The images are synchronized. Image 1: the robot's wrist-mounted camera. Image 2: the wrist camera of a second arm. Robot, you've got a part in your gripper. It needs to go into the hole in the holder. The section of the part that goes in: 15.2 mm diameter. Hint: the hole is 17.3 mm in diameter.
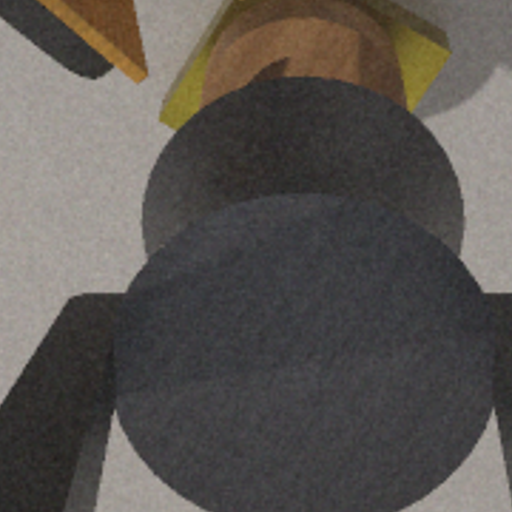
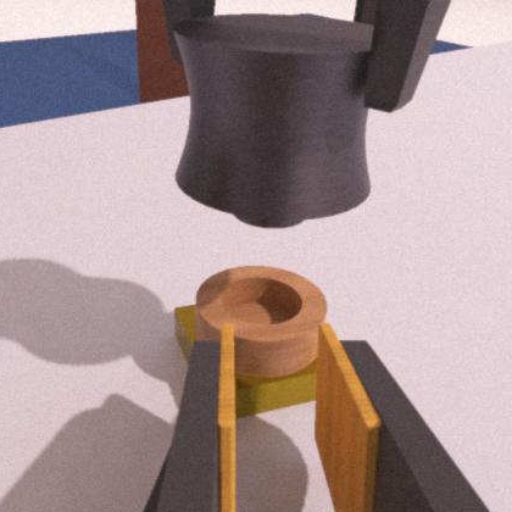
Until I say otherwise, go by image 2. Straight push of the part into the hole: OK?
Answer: Yes. It's lined up and straight, so slide it straight in.
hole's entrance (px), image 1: (303, 116)
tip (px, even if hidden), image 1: (302, 194)
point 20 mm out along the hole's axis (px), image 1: (303, 191)
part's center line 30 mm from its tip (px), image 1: (304, 358)
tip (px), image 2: (269, 211)
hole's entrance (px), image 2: (261, 299)
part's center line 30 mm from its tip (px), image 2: (283, 41)
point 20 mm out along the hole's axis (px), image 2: (268, 213)
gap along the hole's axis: 20 mm
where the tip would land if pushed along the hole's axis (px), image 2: (261, 299)
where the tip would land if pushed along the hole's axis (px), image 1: (303, 116)
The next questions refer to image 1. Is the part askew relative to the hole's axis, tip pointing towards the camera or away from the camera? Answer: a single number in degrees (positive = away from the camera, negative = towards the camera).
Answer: 0
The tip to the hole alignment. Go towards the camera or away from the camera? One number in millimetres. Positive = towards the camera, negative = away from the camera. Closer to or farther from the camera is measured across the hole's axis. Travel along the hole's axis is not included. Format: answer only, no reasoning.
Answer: 0
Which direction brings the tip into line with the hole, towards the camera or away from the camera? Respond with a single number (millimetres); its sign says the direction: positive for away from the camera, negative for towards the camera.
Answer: 0
